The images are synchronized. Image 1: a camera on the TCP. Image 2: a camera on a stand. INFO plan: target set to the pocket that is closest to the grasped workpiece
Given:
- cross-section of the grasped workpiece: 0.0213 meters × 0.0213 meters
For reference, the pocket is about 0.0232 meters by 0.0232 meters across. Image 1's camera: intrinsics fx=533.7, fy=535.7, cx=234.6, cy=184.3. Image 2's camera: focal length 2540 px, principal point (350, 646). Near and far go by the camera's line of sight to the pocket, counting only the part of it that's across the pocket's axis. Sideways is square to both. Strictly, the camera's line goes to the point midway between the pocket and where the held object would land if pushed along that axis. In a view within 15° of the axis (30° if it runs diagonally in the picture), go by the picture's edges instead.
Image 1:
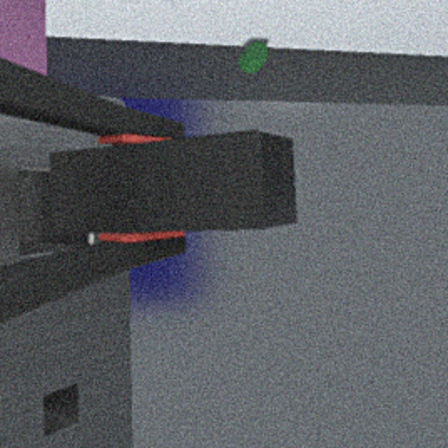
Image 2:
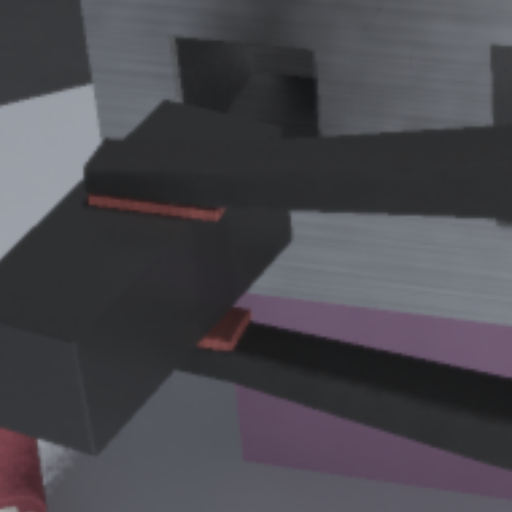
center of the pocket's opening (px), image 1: (58, 211)
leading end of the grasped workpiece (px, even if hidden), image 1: (78, 193)
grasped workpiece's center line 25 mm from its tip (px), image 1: (152, 188)
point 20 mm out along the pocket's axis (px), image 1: (103, 212)
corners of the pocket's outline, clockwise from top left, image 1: (20, 170), (90, 171), (91, 247), (22, 255)
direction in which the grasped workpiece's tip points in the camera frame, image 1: [-0.90, 0.06, 0.44]
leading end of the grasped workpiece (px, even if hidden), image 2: (230, 168)
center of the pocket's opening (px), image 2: (248, 112)
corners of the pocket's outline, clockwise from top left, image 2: (173, 40), (310, 53), (321, 182), (188, 167)
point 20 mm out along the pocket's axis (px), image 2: (205, 175)
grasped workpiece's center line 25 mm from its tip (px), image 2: (149, 253)
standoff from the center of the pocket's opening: 0.92 cm
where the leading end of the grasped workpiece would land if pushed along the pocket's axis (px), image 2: (249, 139)
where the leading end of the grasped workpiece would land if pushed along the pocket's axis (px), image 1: (58, 193)

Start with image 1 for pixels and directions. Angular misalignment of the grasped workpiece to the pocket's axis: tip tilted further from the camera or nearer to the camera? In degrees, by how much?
nearer, 10.7°

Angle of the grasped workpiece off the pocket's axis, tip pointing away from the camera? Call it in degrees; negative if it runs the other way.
-10.7

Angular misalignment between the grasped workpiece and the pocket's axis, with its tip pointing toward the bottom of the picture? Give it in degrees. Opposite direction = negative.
3.1

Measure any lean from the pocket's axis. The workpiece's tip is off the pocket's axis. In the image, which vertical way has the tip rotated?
Down

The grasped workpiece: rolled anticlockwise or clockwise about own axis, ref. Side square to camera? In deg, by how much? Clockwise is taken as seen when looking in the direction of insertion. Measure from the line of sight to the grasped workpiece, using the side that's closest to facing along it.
clockwise, 2.1°

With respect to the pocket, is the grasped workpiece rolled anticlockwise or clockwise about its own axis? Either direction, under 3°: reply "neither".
neither
